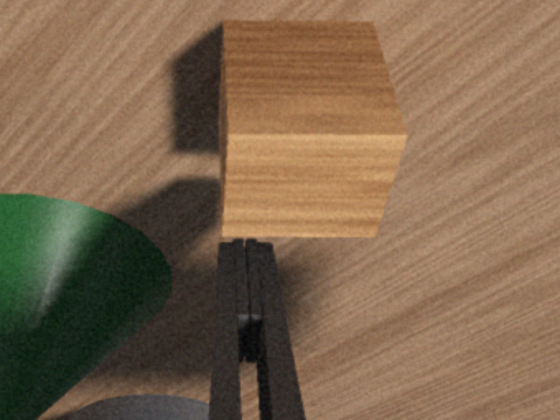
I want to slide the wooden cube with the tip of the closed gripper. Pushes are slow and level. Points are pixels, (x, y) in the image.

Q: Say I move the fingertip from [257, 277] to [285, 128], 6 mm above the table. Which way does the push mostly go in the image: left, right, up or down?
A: up

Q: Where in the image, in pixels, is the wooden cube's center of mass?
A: [298, 127]

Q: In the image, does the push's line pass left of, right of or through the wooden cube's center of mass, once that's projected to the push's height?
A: Through it

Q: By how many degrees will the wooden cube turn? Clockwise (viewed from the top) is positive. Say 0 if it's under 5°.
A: 0
